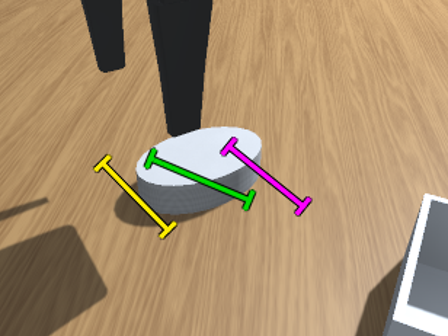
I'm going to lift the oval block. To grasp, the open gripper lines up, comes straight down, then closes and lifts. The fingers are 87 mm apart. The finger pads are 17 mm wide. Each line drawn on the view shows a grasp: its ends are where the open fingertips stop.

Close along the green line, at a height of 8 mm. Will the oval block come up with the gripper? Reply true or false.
true
